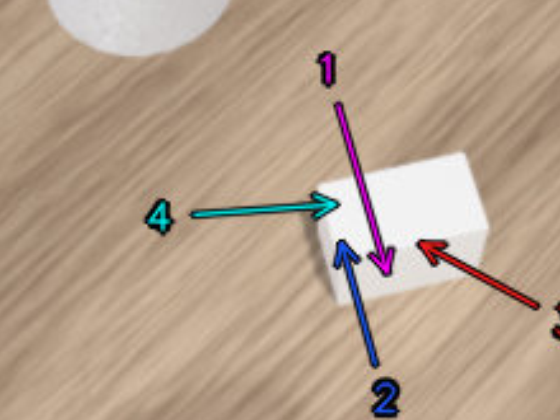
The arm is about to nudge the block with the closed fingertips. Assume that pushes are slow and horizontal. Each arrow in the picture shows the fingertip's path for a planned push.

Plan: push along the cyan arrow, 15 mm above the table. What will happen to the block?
It slides, and turns clockwise by about 5° (seen from above).
